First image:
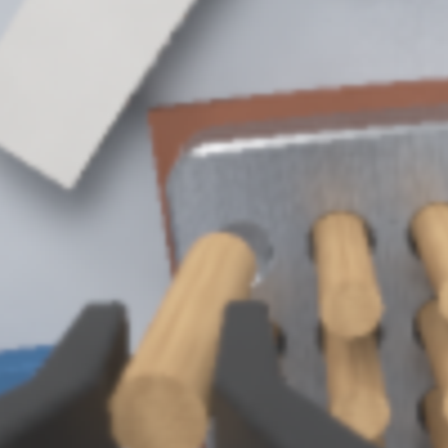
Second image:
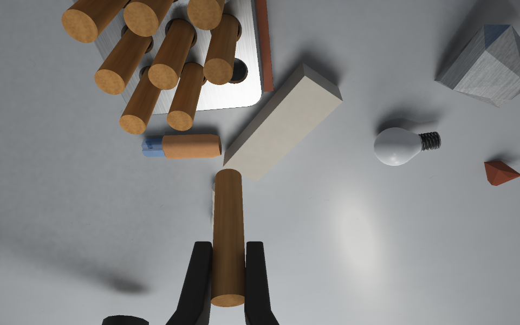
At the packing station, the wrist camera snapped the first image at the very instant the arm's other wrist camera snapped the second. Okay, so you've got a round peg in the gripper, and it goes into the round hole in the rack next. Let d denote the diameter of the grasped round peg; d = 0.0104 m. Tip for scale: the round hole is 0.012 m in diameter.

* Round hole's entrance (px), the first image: [241, 253]
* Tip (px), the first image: [220, 267]
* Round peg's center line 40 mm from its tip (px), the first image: [169, 389]
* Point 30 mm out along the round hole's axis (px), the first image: [233, 308]
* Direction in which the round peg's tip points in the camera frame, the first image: [0.07, -0.42, 0.90]
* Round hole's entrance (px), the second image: [233, 71]
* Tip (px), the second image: [228, 177]
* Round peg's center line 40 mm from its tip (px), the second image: [228, 277]
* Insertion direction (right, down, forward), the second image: [0.00, -0.73, 0.68]
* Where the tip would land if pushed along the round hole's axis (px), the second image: [236, 98]
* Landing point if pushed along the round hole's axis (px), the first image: [238, 176]
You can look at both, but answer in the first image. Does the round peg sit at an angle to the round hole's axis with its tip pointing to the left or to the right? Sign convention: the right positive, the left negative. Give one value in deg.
+4
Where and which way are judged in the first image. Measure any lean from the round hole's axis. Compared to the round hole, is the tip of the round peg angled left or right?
Right.
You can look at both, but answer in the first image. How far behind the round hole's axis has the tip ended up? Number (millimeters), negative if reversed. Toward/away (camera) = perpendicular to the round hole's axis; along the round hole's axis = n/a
-15
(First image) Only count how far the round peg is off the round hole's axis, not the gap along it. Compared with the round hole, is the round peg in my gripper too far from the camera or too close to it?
It's too close to the camera.
